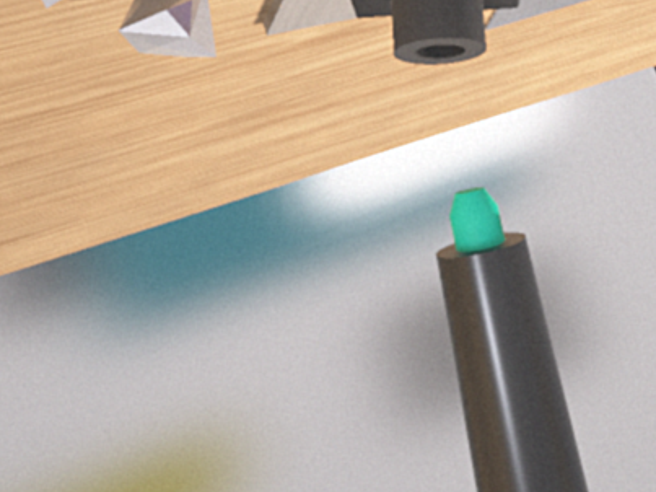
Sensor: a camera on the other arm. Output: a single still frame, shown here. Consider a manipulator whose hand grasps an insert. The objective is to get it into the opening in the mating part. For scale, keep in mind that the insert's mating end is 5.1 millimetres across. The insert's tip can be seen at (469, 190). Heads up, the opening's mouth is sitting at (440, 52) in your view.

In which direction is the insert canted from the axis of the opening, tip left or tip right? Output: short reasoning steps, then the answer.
Tip at (469, 190)
20 mm back along its center line: (511, 393)
If it were straight, that would be at (485, 409)
The difference has a component of 28.8 px right
At about 10.37 px/mm, that's 28.8 / 10.37 = 2.8 mm
Its tail end leans asin(2.8 / 20) = 8° that way, so its tip points left
Final answer: Left
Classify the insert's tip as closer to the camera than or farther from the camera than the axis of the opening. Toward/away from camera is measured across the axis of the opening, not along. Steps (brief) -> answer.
Tip at (469, 190), opening at (440, 52)
Gap along the axis ≈ 15.9 mm
Pushed straight in, it lands at (458, 41)
Its miss has a component of 9.0 px closer to the camera
Scale that way ≈ 2.56 px/mm
Offset = 9.0 / 2.56 = 3.5 mm
Final answer: Closer
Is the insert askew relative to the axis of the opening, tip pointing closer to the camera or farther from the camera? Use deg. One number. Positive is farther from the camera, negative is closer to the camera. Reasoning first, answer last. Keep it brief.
If it were straight, the insert would be seen about 83° from end-on
It's seen about 97° from end-on
Its tail end leans 97 - 83 = 14° farther from the camera, so its tip points closer to the camera
Final answer: -14
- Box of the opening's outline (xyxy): [416, 44, 464, 58]
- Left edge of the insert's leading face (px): (454, 193)
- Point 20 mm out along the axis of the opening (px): (452, 235)
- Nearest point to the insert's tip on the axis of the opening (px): (449, 195)
